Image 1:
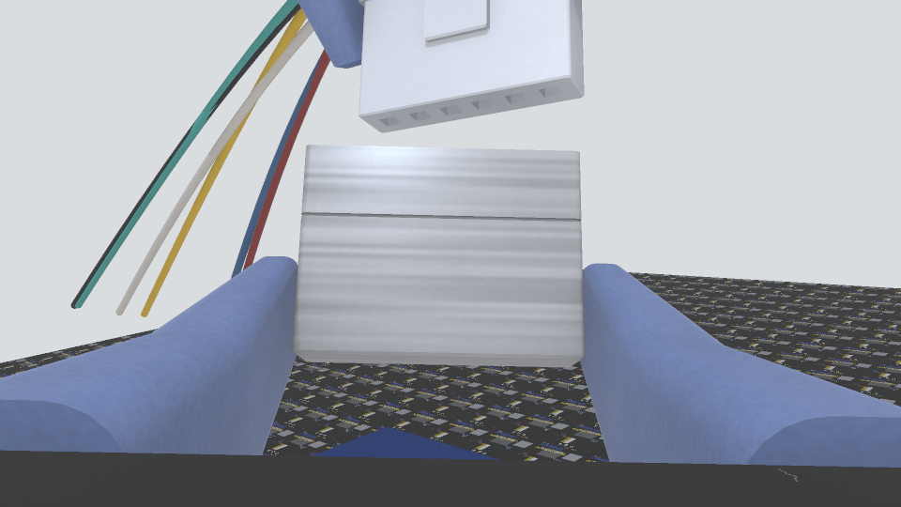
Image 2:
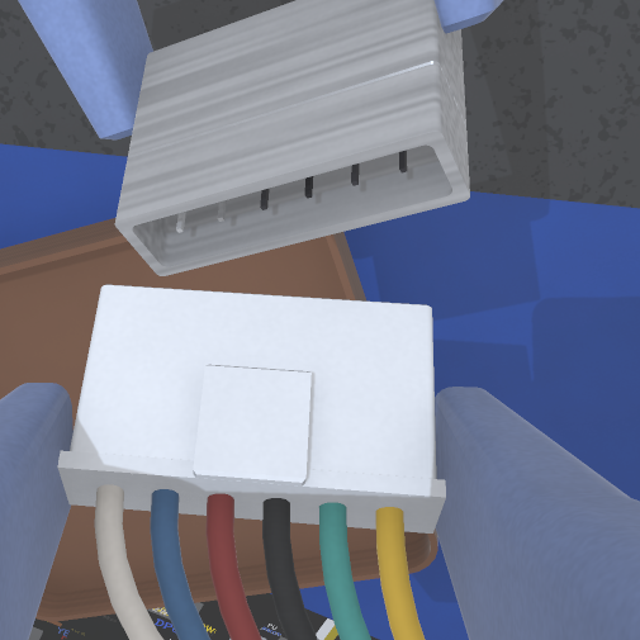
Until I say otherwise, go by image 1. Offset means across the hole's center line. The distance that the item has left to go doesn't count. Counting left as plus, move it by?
3.9 mm
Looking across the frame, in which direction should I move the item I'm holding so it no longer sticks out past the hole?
To the left.
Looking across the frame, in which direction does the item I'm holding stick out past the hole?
To the right.
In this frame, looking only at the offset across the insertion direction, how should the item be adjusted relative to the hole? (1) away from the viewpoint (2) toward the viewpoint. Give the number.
2
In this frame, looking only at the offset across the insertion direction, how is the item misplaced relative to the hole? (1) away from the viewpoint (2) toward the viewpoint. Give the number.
1
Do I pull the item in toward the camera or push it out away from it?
Pull it in toward the camera, 4.3 mm.
